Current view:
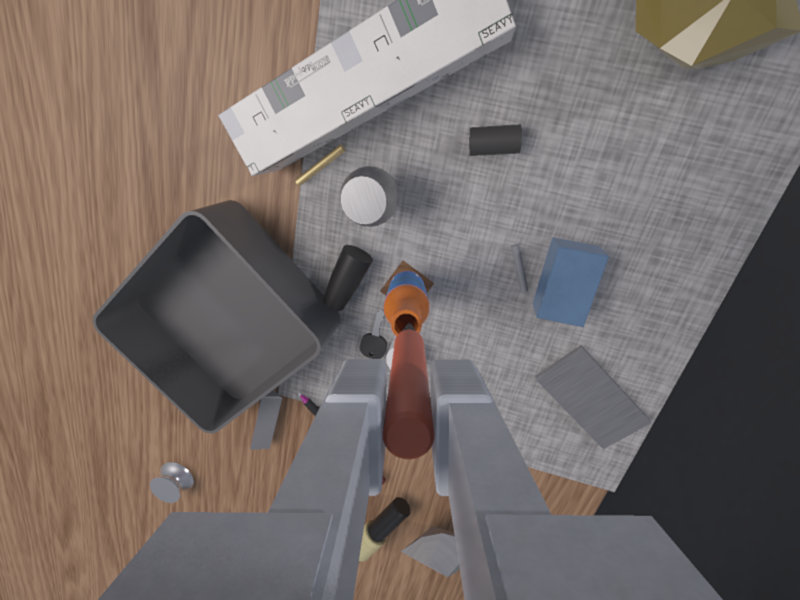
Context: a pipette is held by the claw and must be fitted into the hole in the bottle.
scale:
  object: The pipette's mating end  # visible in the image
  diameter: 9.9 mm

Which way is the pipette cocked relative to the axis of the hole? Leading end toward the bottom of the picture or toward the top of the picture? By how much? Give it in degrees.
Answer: 0.9 deg up
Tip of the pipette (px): x=409, y=325
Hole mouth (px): x=406, y=325
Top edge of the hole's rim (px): x=406, y=313
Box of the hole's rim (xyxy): [394, 313, 418, 336]
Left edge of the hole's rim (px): x=394, y=325
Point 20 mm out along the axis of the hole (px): x=406, y=336
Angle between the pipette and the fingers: 1.0 deg
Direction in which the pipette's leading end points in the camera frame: [0.02, -0.18, 0.98]
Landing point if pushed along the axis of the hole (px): x=409, y=325
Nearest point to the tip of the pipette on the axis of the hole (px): x=406, y=325
